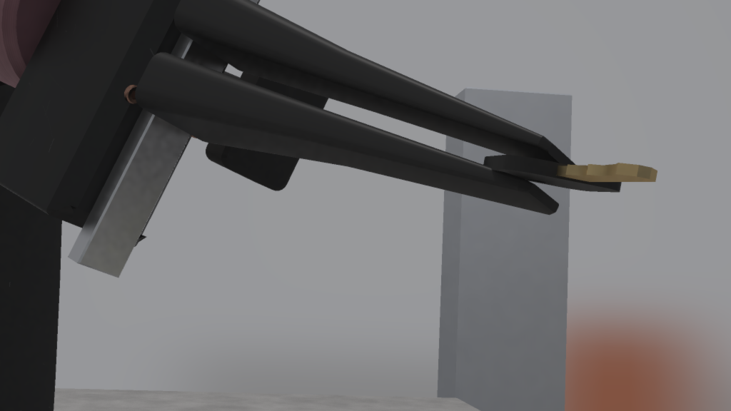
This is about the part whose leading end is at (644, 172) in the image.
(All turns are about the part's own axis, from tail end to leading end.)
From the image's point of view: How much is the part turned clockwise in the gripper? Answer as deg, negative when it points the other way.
-16

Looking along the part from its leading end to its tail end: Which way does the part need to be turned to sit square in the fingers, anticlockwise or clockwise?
Clockwise

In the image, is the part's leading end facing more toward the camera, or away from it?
Toward

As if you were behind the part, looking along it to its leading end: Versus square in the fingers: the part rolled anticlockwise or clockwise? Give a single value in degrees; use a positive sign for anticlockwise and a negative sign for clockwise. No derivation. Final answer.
-16
